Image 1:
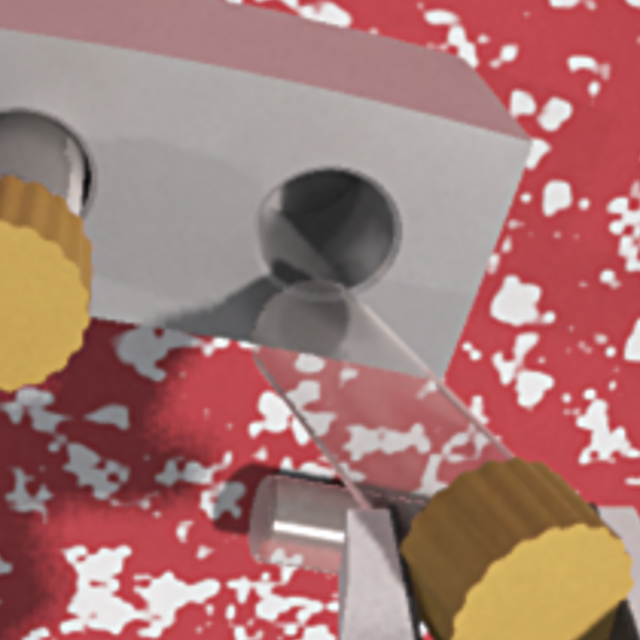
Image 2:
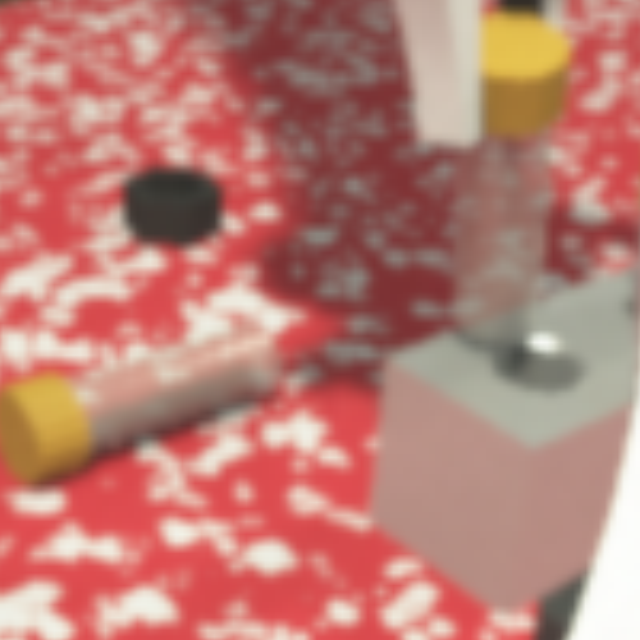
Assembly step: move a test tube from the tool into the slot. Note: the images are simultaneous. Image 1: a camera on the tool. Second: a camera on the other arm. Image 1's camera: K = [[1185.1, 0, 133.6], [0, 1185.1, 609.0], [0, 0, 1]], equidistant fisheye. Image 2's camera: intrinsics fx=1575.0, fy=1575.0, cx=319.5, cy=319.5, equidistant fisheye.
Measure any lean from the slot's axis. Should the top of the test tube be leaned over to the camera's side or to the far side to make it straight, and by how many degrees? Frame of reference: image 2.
To the far side, 15 degrees.
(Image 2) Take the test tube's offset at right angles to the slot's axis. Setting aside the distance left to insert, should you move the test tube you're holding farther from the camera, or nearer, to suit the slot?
Nearer
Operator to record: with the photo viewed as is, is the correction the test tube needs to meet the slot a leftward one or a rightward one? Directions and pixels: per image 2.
Rightward
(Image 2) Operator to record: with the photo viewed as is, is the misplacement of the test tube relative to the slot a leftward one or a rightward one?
Leftward
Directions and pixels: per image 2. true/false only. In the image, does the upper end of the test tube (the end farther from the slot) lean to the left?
true
